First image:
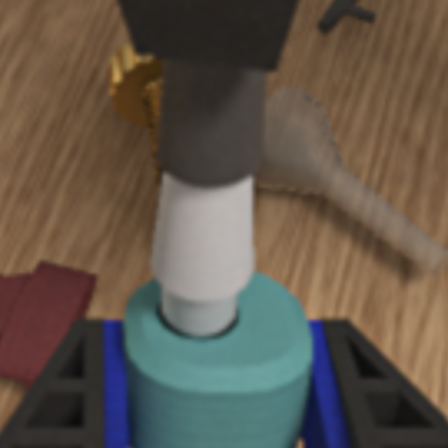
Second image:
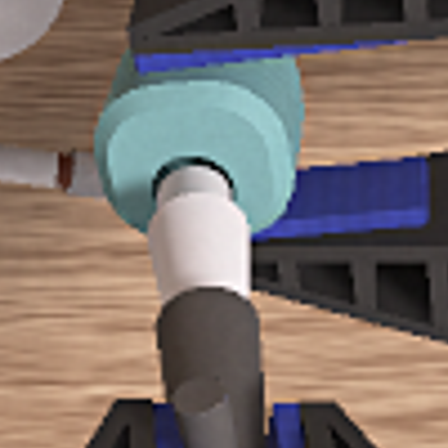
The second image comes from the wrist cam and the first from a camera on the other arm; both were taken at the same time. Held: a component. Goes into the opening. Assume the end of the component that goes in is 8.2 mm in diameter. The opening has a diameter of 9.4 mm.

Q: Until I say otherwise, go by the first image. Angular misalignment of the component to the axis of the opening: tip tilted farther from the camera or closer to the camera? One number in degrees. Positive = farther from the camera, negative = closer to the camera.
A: +11
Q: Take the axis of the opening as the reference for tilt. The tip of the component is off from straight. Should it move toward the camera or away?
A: toward
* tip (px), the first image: [199, 308]
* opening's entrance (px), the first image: [197, 314]
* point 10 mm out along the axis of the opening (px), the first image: [203, 241]
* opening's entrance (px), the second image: [193, 191]
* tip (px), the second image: [193, 195]
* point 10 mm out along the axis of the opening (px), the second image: [180, 244]
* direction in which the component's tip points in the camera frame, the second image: [0.00, -0.64, 0.77]
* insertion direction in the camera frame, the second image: [0.20, -0.64, 0.74]
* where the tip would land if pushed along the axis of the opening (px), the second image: [194, 191]
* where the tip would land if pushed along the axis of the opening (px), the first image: [198, 314]
